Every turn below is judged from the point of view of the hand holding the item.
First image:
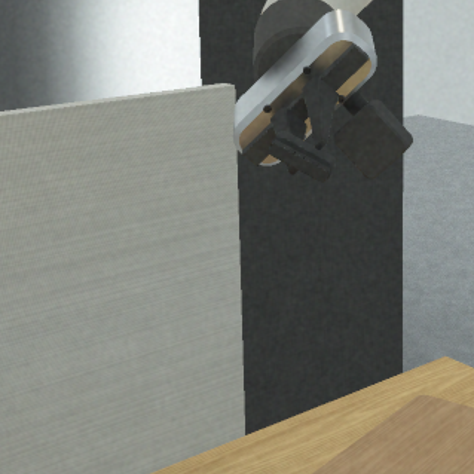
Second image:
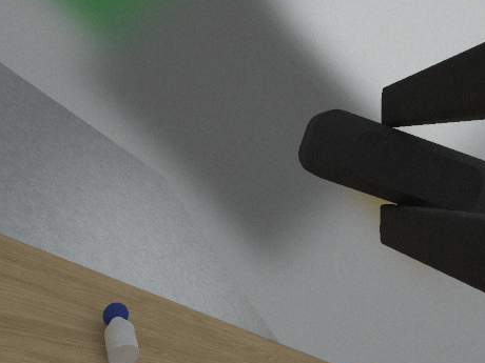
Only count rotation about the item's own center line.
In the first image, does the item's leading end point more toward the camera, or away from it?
toward
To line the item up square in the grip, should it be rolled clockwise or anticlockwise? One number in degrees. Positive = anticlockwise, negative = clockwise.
+18
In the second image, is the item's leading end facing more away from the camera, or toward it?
away
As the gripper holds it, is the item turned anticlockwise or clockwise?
clockwise
